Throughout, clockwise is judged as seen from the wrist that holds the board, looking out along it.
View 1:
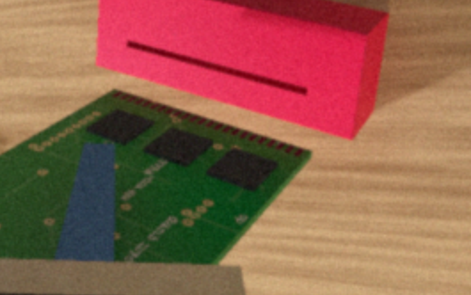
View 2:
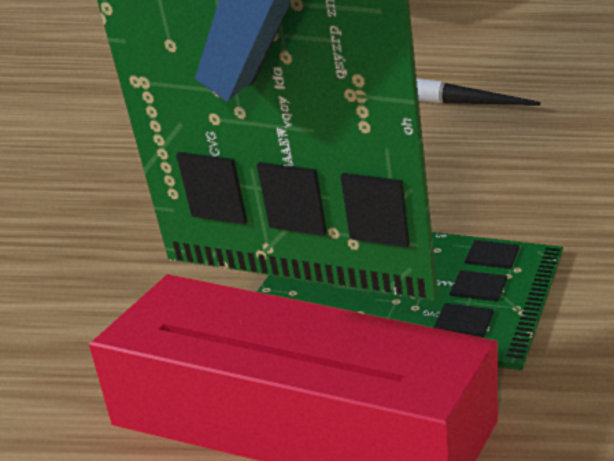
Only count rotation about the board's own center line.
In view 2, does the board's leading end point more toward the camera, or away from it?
Away
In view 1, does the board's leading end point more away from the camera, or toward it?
Away
